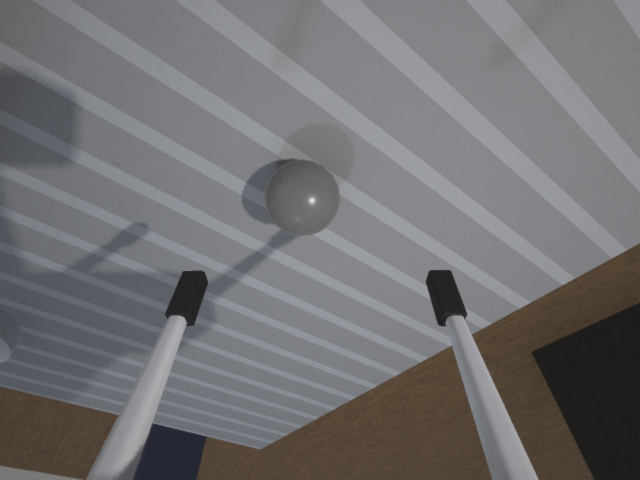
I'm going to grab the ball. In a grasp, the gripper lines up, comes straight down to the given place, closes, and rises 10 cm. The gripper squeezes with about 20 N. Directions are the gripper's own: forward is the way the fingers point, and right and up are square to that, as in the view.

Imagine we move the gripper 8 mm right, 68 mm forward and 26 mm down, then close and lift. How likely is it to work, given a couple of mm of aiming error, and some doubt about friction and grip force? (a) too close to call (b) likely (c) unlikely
a
